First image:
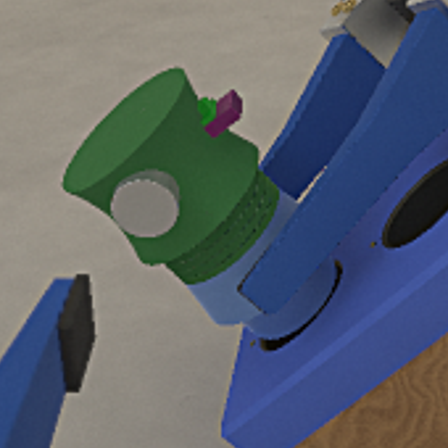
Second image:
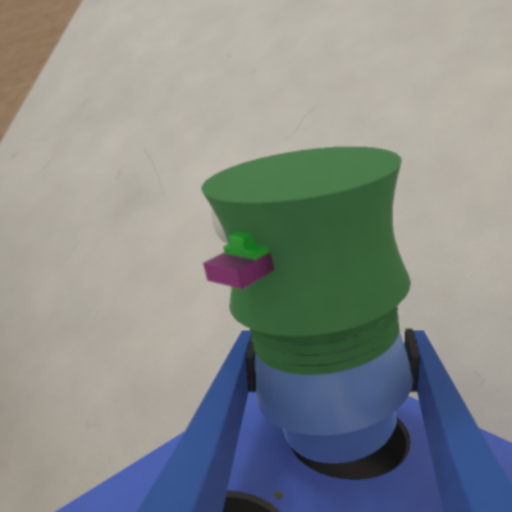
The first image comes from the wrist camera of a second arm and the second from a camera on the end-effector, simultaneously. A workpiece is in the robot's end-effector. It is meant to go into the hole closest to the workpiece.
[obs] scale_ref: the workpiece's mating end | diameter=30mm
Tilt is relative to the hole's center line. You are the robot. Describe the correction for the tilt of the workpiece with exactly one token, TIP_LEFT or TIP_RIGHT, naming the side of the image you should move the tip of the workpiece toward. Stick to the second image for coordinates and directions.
TIP_LEFT
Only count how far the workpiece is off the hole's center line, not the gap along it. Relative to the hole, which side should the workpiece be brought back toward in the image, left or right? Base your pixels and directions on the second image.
Right
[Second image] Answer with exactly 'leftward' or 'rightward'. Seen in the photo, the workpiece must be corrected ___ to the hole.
rightward
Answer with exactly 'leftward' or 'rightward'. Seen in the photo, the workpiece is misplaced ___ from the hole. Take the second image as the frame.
leftward
